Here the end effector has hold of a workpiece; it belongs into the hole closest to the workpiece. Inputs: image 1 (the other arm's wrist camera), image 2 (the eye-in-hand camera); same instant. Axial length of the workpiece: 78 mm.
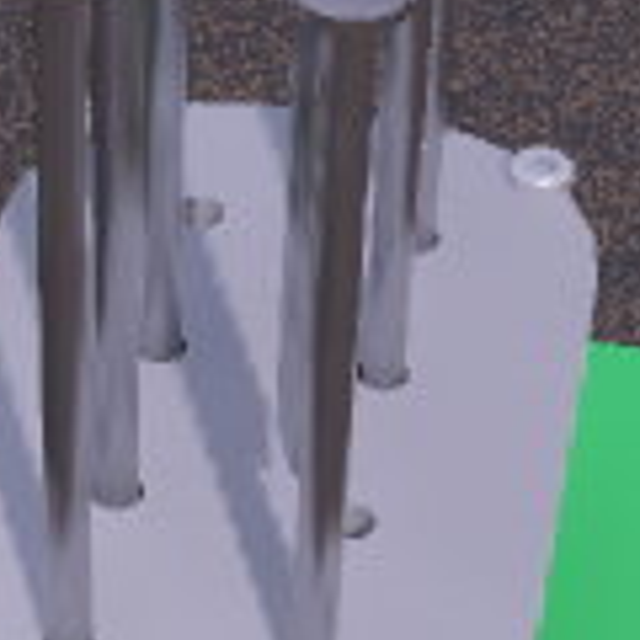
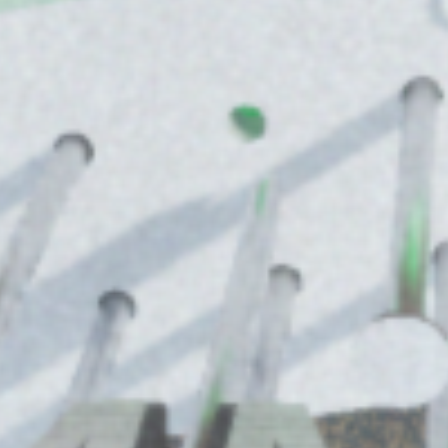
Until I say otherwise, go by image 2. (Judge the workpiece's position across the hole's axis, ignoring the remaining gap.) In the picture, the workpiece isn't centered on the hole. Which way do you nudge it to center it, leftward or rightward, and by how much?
Leftward, 3.5 mm
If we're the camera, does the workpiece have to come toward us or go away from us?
toward us
